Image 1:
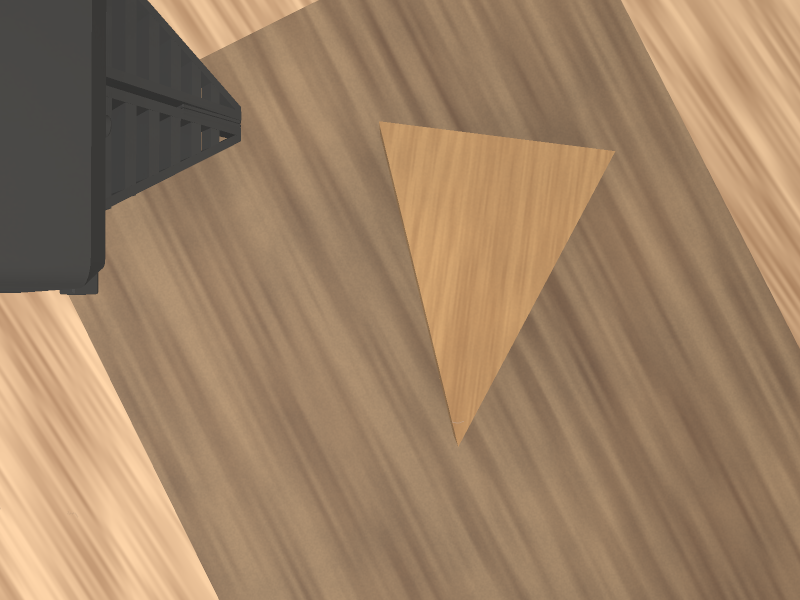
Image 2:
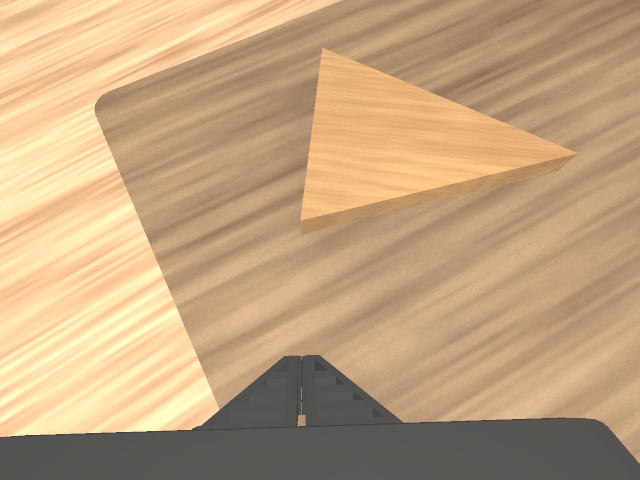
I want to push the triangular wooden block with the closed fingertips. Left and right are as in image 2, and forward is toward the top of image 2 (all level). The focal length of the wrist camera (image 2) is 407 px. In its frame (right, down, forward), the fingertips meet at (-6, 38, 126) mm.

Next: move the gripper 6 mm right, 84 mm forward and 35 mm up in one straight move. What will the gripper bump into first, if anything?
Nothing

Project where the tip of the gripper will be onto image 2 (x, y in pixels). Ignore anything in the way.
(325, 63)

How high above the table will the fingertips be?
44 mm

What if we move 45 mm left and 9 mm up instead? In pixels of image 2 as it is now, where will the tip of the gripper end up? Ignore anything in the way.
(143, 360)
